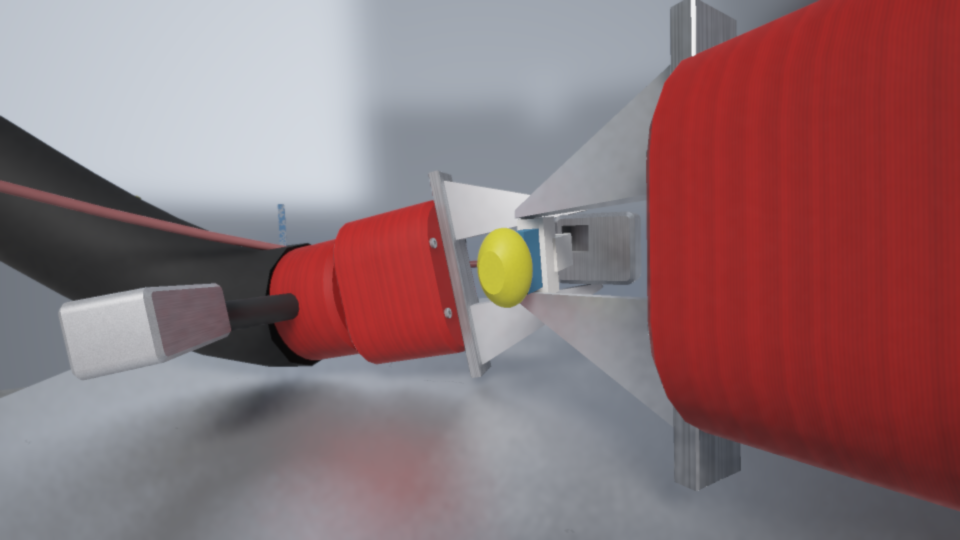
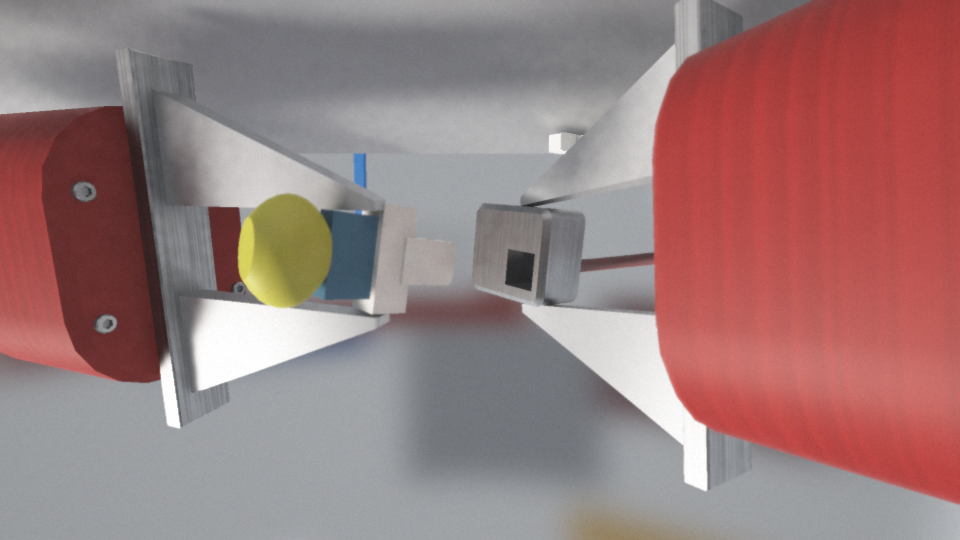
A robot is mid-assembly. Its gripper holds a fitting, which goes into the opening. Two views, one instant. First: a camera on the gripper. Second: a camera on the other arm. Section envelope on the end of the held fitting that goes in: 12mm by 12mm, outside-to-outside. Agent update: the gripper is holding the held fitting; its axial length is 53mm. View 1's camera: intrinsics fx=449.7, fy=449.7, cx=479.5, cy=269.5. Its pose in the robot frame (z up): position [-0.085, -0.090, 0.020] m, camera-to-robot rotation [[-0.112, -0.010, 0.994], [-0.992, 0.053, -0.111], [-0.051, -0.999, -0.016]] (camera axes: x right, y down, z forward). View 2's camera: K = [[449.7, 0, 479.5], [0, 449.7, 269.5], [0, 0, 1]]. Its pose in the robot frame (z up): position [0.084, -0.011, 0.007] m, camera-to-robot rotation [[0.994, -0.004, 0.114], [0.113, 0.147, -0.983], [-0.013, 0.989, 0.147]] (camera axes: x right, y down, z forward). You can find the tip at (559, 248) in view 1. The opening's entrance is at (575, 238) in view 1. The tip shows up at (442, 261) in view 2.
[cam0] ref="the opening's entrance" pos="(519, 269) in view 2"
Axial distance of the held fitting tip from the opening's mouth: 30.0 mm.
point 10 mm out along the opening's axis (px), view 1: (568, 239)
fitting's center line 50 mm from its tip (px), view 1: (497, 270)
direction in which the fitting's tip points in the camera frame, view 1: [0.52, -0.17, 0.84]
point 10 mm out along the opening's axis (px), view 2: (497, 271)
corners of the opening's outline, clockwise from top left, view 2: (508, 248), (534, 253), (531, 291), (504, 284)
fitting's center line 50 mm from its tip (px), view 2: (263, 249)
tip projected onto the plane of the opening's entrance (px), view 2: (515, 259)
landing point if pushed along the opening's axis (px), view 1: (579, 245)
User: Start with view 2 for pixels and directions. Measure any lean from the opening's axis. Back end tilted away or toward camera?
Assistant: toward
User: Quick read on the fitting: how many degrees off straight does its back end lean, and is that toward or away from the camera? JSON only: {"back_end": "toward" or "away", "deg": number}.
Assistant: {"back_end": "toward", "deg": 5.0}
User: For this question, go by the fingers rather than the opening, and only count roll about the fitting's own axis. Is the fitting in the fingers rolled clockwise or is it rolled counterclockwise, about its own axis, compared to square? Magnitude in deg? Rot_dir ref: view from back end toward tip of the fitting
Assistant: clockwise, 0.4 deg
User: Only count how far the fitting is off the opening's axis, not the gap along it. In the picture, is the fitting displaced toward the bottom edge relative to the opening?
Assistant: No
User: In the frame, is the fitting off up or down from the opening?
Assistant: up
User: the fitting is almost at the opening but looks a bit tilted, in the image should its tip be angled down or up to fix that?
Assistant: its tip should be angled up.
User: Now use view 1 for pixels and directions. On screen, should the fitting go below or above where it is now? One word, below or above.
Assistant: above
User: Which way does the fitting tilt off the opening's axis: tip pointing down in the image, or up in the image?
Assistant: up
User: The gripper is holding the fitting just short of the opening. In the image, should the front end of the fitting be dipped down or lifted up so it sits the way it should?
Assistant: down
